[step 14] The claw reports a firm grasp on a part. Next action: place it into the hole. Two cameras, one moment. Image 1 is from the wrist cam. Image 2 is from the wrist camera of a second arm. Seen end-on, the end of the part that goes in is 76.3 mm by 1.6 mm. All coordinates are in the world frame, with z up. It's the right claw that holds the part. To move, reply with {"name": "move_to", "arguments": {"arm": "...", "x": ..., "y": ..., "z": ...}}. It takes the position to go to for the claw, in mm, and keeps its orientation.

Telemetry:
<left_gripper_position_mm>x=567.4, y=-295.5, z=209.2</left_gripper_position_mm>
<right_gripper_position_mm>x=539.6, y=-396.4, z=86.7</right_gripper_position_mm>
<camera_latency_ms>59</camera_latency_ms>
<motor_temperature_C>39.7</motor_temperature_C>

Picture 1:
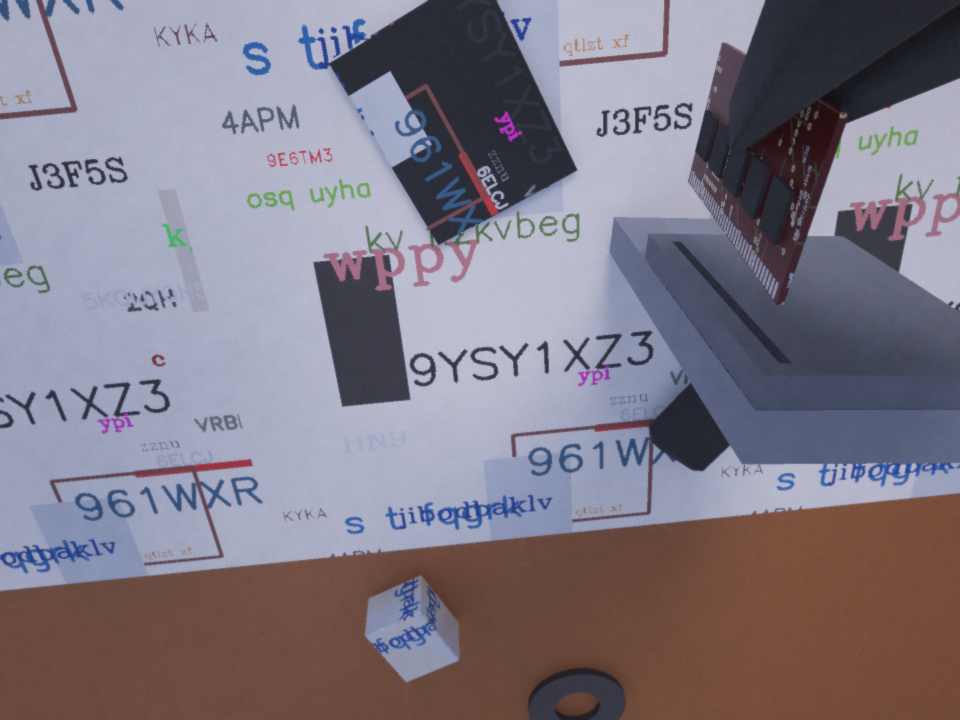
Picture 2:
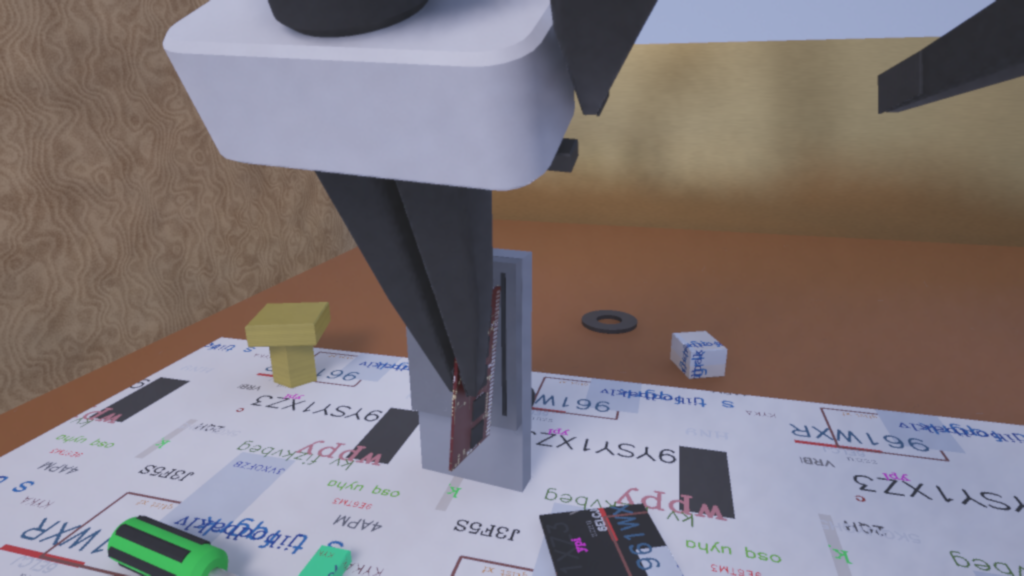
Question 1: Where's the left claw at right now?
x=567.4, y=-295.5, z=209.2
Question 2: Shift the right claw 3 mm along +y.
{"name": "move_to", "arguments": {"arm": "right", "x": 539.6, "y": -393.4, "z": 86.7}}
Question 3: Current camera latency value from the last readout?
59 ms
